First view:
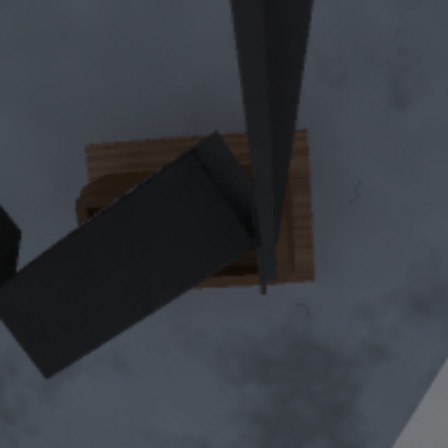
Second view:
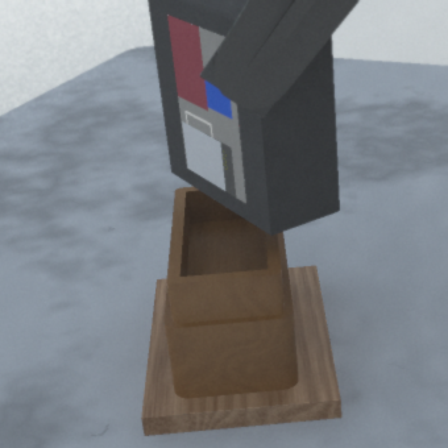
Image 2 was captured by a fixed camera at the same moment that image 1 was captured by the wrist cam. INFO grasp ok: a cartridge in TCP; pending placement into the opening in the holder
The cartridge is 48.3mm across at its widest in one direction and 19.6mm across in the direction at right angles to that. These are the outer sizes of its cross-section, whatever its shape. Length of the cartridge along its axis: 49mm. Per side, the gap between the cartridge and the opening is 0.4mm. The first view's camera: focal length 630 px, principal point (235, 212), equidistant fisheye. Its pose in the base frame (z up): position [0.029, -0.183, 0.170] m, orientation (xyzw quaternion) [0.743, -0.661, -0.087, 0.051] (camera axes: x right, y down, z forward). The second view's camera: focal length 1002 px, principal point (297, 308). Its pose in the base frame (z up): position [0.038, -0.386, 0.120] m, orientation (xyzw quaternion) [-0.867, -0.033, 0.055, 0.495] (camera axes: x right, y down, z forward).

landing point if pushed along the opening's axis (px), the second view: (253, 218)
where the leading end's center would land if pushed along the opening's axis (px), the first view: (164, 212)
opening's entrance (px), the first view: (180, 240)
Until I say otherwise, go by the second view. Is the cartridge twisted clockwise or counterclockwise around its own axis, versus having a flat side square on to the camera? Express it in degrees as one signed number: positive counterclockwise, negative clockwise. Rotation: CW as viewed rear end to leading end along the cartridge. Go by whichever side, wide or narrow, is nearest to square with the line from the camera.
30
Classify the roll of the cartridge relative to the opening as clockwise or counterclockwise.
counterclockwise
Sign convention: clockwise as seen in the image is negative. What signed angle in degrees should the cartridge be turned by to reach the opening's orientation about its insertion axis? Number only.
-30
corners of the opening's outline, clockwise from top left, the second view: (185, 191), (260, 185), (268, 269), (179, 277)
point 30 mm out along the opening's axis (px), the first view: (160, 273)
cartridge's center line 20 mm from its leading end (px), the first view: (143, 236)
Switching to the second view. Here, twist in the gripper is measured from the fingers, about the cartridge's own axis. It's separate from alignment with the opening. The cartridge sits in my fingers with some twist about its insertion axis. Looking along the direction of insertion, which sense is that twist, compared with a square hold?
Counterclockwise
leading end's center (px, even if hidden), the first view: (159, 217)
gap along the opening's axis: 0.0072 m
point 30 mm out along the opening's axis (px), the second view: (210, 112)
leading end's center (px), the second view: (251, 192)
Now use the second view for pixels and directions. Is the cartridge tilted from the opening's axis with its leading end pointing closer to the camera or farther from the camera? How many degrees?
1° farther
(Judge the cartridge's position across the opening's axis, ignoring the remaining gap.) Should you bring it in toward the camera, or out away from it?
In toward the camera
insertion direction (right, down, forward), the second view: [0.06, 0.86, 0.50]
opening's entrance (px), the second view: (223, 227)
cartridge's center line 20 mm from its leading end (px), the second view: (244, 116)
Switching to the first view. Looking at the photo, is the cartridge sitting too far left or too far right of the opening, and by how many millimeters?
Too far left, 4.1 mm
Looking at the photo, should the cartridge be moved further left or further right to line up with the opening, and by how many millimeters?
Further right, 4.1 mm
